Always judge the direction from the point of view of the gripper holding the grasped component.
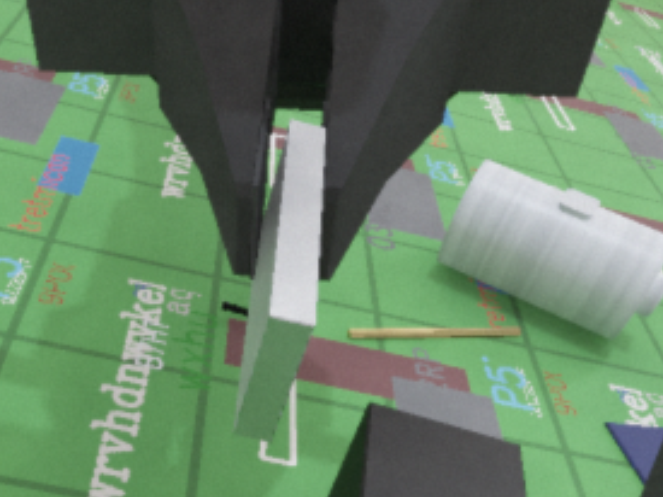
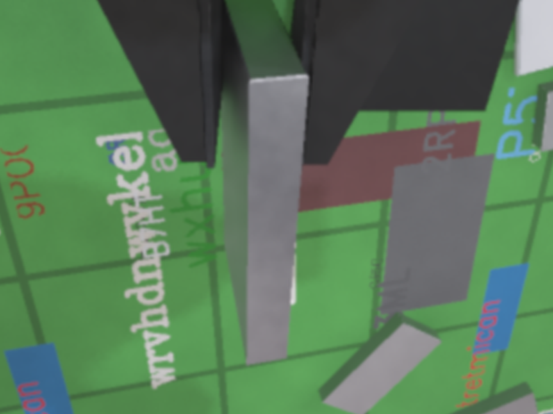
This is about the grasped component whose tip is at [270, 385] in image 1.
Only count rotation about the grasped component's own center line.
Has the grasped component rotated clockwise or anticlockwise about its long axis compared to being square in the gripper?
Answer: Anticlockwise

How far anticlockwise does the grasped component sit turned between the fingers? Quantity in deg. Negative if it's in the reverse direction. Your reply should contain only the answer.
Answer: +11
